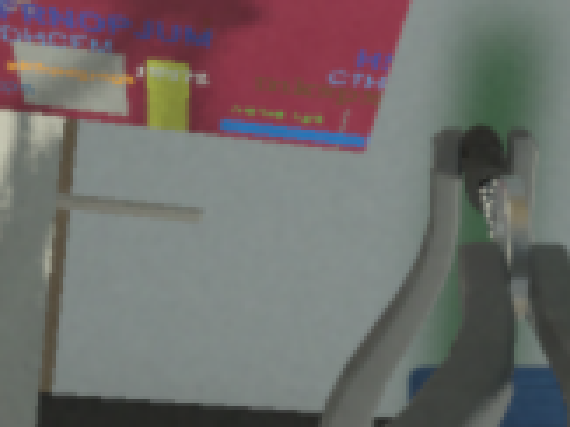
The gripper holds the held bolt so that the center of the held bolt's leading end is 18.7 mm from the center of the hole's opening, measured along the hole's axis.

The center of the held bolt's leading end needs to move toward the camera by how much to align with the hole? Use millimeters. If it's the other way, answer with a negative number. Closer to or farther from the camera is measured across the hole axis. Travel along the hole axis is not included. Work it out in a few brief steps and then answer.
Tip at (494, 192), hole at (490, 190)
Gap along the axis ≈ 18.7 mm
Pushed straight in, it lands at (483, 150)
Its miss has a component of 41.3 px toward the camera
Scale that way ≈ 5.98 px/mm
Offset = 41.3 / 5.98 = 6.9 mm
Answer: -6.9
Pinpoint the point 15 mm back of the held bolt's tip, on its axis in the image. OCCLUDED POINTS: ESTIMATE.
(506, 237)
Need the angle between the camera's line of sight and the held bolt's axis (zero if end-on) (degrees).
22
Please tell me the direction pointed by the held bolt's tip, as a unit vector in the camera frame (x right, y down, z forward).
[-0.05, -0.20, 0.98]
